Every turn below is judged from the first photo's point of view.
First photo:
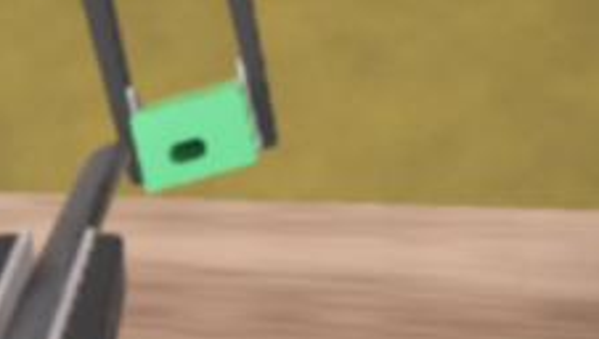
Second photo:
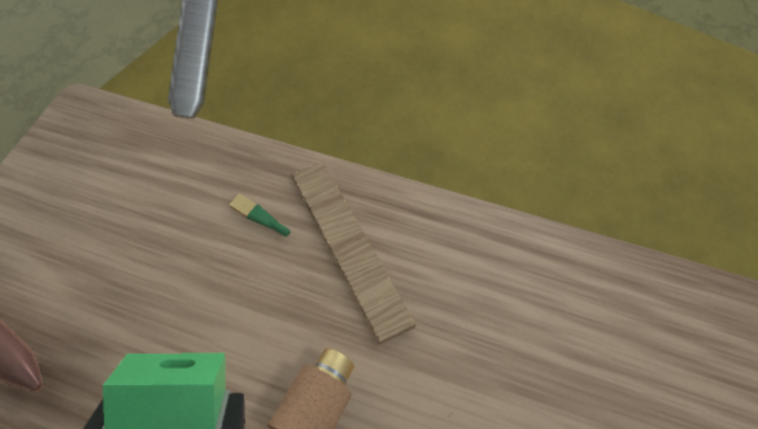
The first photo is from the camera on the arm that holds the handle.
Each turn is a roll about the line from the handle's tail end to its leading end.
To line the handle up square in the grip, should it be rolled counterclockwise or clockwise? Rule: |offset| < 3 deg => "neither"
Clockwise
